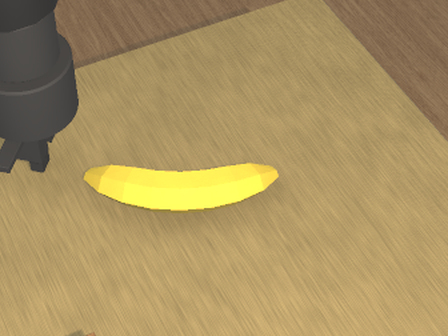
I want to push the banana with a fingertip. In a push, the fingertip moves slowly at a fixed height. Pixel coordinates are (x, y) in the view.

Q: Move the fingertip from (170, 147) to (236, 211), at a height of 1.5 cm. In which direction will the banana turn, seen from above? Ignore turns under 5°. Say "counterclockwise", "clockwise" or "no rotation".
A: clockwise
